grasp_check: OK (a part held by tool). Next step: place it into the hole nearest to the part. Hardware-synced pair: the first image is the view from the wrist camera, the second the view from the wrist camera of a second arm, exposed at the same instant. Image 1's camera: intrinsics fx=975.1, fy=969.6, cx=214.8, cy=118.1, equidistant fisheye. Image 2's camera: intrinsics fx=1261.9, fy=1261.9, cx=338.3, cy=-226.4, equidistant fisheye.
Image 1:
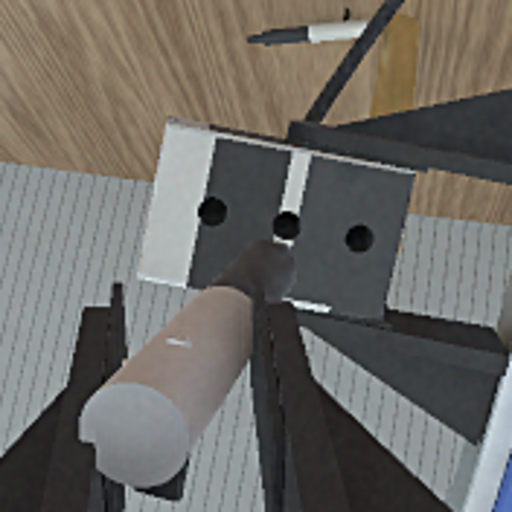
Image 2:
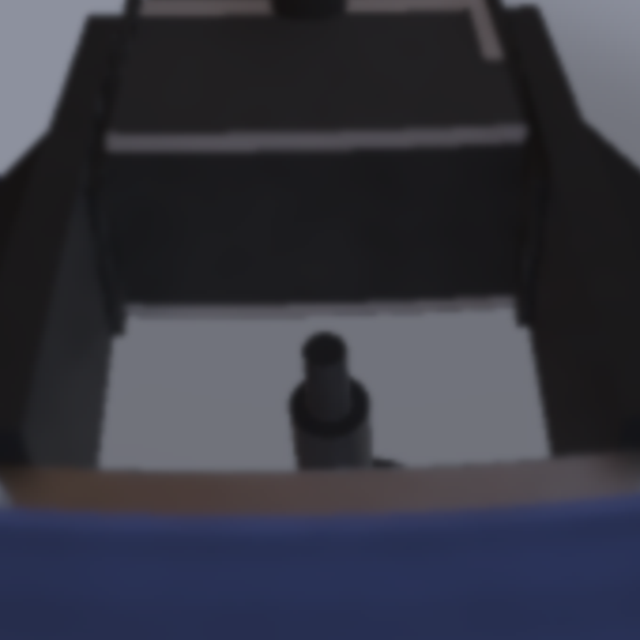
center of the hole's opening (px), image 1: (286,225)
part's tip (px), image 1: (277,255)
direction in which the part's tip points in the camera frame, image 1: [0.22, -0.07, 0.97]
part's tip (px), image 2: (324,348)
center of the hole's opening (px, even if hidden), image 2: (312,173)
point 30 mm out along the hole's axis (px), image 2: (319,425)
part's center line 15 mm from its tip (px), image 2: (331,427)
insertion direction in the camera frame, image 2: [-0.01, -0.97, -0.24]
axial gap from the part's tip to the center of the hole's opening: 0.0230 m
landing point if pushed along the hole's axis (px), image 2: (319,150)
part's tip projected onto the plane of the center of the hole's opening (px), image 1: (264,225)

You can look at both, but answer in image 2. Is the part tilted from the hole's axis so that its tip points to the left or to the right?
left

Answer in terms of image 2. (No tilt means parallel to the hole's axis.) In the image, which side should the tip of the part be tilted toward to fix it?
Right

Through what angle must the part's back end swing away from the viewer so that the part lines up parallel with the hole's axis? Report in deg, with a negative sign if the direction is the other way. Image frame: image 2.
-15

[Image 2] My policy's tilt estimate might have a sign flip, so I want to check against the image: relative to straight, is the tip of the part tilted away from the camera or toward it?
The tip is tilted toward the camera.

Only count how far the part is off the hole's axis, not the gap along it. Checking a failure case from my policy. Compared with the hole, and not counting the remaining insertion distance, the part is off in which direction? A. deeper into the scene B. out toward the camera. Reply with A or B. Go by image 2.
A
